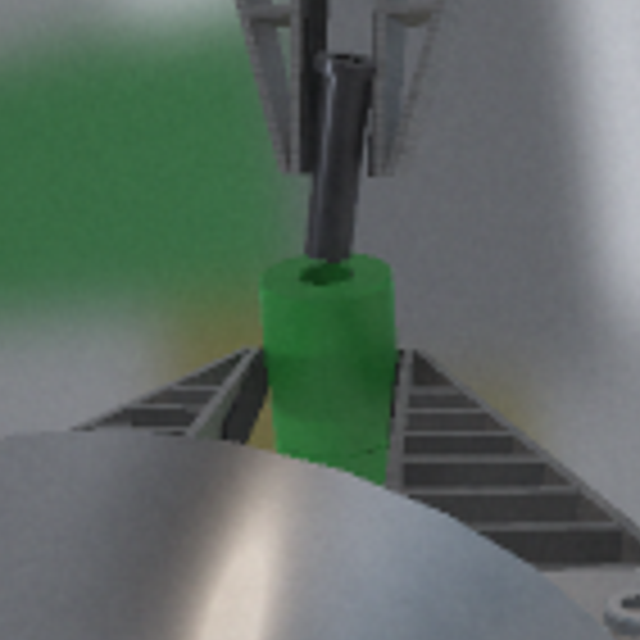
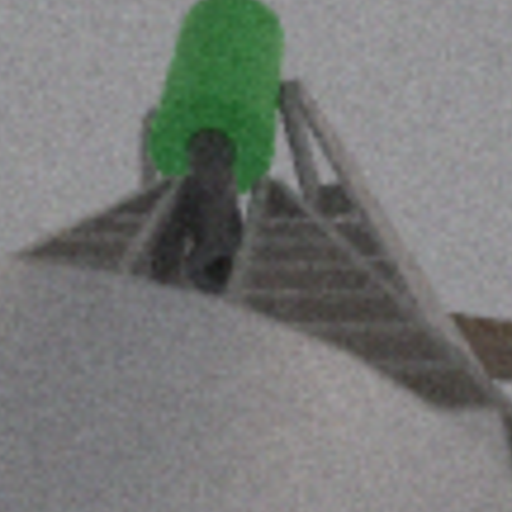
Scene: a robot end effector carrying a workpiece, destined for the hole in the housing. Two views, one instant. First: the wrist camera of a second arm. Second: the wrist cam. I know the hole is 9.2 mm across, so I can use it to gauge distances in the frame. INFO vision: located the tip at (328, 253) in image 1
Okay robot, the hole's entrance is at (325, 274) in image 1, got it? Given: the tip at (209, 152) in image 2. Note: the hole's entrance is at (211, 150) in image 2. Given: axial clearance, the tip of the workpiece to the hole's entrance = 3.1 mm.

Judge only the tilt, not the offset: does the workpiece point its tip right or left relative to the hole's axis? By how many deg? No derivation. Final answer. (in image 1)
Left, 9 deg

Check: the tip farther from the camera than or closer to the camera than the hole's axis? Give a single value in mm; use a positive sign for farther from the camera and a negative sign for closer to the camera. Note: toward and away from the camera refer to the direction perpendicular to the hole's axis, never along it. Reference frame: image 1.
2

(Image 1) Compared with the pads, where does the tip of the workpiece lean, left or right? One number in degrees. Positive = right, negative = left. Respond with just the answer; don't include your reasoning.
-9

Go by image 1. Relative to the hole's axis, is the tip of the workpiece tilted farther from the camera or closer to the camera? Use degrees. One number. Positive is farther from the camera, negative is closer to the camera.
2
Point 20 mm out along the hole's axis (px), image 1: (317, 158)
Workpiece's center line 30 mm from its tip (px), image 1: (347, 78)
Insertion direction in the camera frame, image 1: [0.03, 0.94, 0.33]
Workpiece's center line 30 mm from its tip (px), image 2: (221, 257)
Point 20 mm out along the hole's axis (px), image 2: (198, 218)
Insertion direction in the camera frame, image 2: [-0.01, -0.52, 0.85]
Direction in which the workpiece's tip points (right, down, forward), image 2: [-0.17, -0.50, 0.85]
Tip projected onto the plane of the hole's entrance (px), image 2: (211, 142)
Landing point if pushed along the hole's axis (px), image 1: (329, 270)

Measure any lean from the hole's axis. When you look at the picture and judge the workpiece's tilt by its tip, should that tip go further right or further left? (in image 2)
The tip should go further right.

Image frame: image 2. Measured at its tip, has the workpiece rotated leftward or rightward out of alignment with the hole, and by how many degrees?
Leftward, 9°
